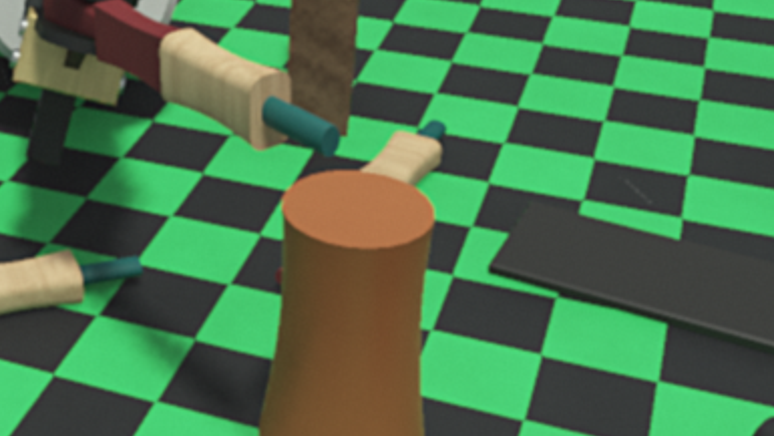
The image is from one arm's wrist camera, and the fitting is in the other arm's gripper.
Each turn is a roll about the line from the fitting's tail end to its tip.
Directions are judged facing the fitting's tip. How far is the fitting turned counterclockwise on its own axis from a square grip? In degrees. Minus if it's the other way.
22.3

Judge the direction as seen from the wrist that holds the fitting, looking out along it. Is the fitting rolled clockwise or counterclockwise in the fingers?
Clockwise

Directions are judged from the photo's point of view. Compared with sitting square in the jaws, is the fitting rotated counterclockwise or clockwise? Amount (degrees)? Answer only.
22.3° counterclockwise

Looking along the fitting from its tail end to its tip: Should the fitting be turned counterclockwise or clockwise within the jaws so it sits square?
Counterclockwise
